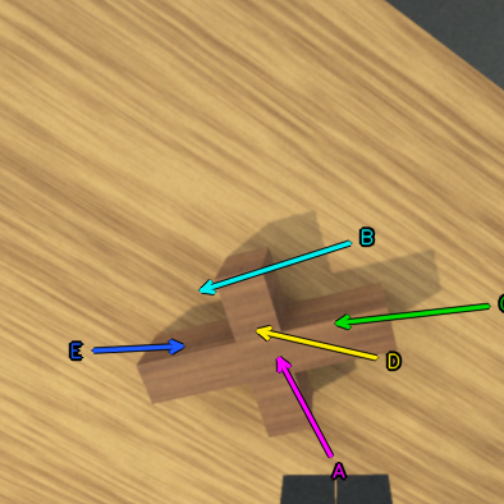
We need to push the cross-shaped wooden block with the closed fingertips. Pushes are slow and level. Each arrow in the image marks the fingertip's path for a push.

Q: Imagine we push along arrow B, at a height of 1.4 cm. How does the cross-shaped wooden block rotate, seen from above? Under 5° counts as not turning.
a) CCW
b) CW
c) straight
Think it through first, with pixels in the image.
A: The push goes from (349, 243) to (202, 290).
In the image, it goes mostly left.
The center of mass is at (268, 342).
The push's line passes above the center of mass.
Pushing left, above the center of mass, turns it counterclockwise.
Answer: a
